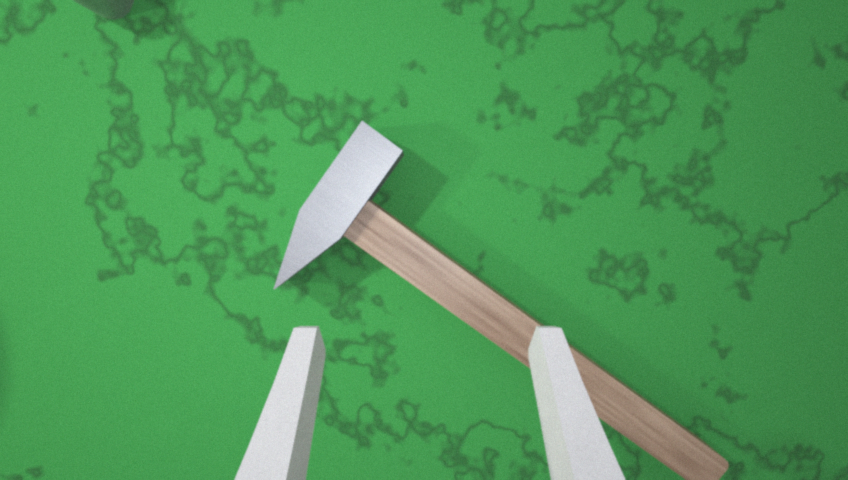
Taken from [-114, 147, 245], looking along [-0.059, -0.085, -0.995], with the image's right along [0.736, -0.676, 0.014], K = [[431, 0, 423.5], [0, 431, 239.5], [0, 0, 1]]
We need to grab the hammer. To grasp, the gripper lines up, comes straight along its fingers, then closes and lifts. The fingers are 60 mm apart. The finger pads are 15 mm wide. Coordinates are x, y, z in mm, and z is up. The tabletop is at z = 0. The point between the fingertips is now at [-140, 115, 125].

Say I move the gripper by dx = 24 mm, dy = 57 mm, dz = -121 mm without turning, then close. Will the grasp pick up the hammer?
No

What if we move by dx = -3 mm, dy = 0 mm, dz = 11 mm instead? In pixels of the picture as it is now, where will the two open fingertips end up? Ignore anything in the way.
[304, 358] and [534, 358]

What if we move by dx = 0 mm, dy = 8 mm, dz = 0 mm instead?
[301, 316] and [513, 317]
